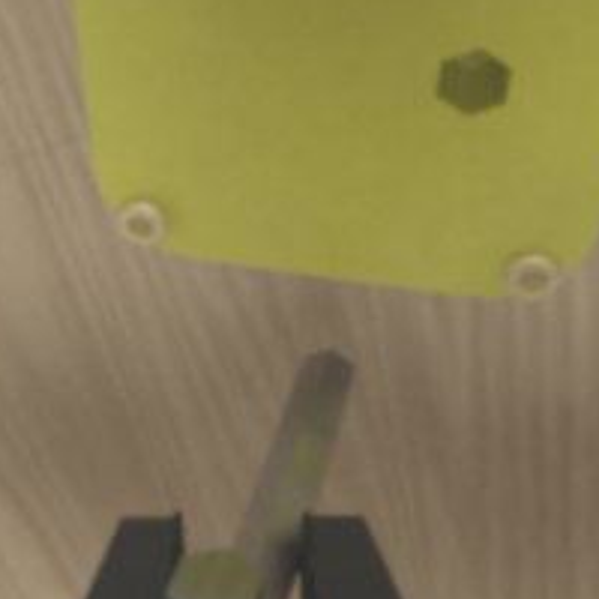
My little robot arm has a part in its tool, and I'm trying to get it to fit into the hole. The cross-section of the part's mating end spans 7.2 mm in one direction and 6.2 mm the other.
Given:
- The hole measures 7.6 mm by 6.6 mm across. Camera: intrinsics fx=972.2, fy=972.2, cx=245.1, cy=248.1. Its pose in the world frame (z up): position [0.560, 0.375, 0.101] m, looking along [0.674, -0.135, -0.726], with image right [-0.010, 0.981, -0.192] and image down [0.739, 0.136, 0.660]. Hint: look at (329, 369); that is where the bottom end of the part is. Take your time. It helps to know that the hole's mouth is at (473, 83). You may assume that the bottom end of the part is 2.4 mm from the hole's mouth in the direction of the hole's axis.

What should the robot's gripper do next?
Swing the part's rear end 4.9° right and 11.2° to the far side, pivoting on its tip. Shift the part 11 mm right and 41 mm to the near side. Then slide it straight in.

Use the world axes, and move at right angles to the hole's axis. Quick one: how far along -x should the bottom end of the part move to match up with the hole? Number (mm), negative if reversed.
41

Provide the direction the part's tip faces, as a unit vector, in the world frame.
[0.19, 0.09, -0.98]

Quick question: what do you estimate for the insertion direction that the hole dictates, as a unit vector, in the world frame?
[0.00, 0.00, -1.00]
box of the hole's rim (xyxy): [435, 49, 512, 115]
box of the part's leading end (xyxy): [307, 350, 352, 389]
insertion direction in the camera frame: [0.19, -0.66, 0.73]
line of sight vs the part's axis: 38.7°
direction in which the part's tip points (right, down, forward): [0.27, -0.49, 0.83]
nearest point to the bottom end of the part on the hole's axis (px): (472, 96)
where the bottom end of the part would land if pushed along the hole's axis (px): (332, 355)
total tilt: 12.2°
